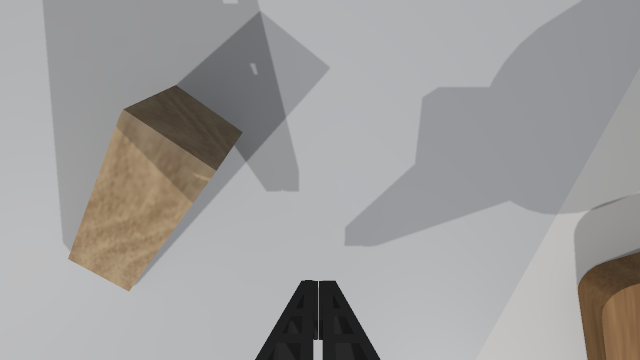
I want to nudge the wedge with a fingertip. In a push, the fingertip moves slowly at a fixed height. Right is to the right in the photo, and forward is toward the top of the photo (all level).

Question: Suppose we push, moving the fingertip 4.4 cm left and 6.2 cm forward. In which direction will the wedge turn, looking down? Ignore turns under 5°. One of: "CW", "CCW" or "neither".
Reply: CCW

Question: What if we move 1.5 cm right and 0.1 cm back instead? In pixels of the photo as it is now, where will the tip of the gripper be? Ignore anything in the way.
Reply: (362, 292)

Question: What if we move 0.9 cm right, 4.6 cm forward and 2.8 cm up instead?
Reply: (359, 210)

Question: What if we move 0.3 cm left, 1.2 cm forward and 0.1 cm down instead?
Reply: (309, 258)

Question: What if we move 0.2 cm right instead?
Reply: (325, 290)

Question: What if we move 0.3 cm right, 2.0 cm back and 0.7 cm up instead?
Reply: (328, 349)
